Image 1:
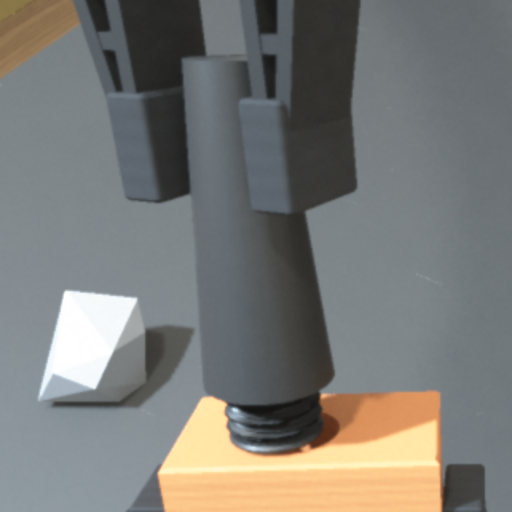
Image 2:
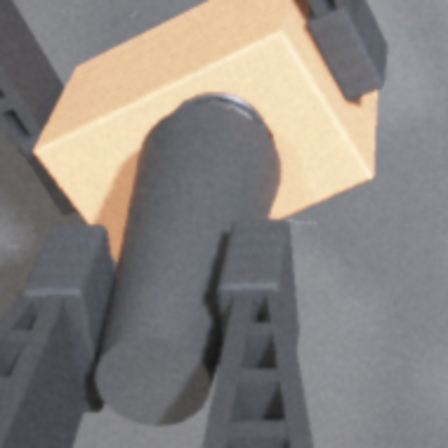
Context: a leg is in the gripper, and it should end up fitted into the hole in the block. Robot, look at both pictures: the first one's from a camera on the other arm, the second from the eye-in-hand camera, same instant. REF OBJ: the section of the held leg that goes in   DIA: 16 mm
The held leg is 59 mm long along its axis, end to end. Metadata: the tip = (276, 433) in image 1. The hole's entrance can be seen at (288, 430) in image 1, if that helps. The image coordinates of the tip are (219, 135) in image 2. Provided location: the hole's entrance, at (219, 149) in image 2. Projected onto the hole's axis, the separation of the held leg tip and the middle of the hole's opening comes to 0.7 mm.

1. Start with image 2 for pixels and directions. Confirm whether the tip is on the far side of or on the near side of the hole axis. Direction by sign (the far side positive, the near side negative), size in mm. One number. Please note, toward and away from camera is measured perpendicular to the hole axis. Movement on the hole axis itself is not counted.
-2.7
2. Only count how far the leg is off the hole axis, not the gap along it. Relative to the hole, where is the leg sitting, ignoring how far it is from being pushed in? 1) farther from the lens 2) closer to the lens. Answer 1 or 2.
2
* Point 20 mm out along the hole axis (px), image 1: (275, 319)
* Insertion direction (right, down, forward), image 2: [-0.01, -0.48, 0.88]
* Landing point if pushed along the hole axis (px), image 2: (219, 133)
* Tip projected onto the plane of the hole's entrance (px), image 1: (277, 437)
